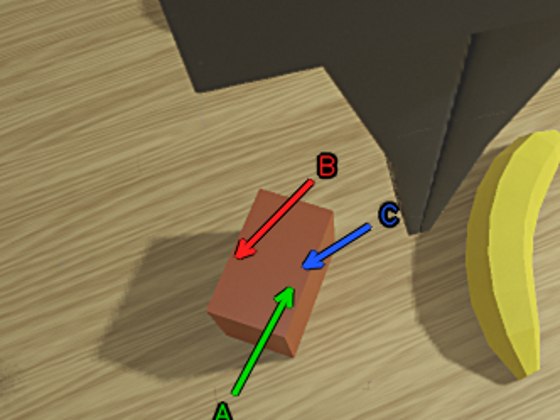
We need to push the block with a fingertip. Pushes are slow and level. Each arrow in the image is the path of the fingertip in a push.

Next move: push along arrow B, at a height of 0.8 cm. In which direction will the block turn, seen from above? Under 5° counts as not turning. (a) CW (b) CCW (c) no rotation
b
